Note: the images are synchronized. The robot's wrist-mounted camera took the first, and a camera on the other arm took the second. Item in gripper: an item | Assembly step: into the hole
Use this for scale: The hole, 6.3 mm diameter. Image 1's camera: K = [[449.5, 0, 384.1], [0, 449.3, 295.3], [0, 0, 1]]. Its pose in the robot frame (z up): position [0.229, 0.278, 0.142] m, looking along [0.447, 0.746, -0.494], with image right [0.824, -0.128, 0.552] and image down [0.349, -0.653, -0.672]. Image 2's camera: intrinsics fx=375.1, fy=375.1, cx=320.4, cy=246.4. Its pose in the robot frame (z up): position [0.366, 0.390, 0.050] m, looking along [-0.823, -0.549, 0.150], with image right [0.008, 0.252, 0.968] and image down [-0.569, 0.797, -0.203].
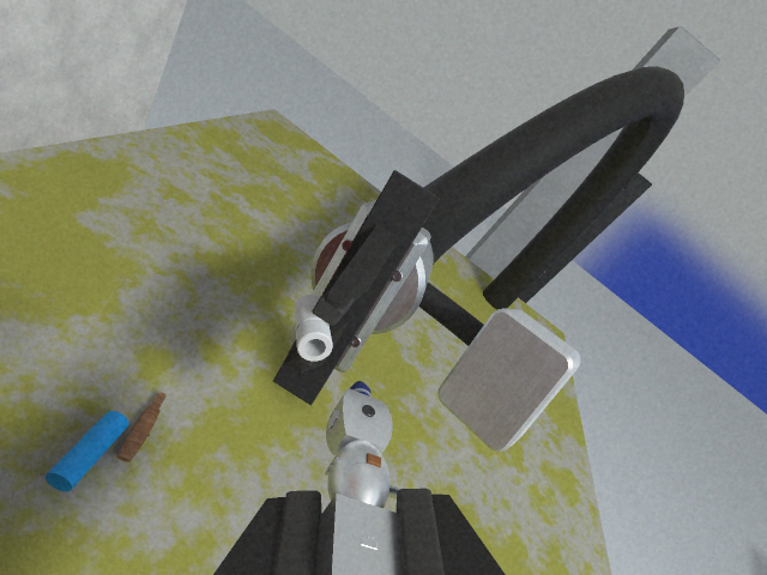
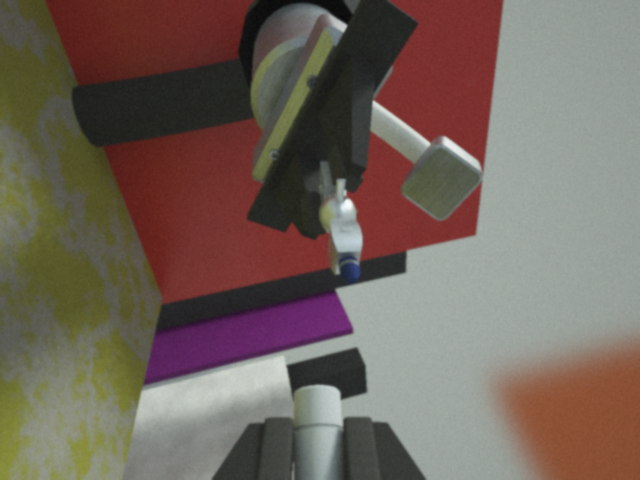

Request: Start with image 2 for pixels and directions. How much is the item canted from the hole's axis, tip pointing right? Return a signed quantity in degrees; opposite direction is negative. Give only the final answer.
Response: 4
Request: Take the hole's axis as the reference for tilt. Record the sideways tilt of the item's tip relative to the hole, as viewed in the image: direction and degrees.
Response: Right, 4°
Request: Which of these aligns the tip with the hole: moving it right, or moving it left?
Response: Left
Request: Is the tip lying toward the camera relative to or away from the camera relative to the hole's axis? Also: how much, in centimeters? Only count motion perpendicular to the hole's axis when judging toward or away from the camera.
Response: Toward, 0.38 cm
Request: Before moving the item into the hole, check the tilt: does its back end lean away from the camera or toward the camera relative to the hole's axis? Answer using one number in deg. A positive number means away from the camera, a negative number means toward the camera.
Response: 9
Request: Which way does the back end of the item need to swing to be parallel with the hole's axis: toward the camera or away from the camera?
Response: Toward
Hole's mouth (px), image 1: (315, 347)
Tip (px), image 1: (359, 385)
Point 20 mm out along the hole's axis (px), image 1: (321, 392)
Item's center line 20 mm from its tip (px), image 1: (359, 449)
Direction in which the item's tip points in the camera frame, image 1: [-0.05, -0.47, 0.88]
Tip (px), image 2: (351, 281)
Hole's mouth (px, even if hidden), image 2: (316, 392)
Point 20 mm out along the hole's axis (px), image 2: (314, 312)
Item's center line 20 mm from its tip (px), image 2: (341, 231)
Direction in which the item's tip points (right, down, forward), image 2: [0.10, 0.69, -0.71]
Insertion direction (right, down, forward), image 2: [0.04, 0.80, -0.60]
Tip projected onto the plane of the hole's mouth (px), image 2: (362, 384)
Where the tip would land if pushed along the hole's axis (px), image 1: (344, 326)
